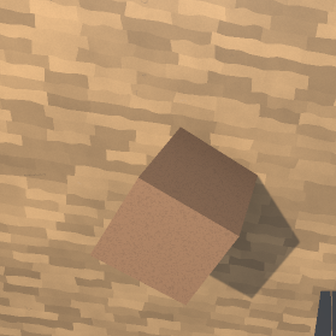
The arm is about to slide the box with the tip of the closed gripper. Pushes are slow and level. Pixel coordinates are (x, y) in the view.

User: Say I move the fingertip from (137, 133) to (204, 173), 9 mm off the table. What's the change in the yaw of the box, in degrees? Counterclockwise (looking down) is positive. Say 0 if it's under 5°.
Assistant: -40
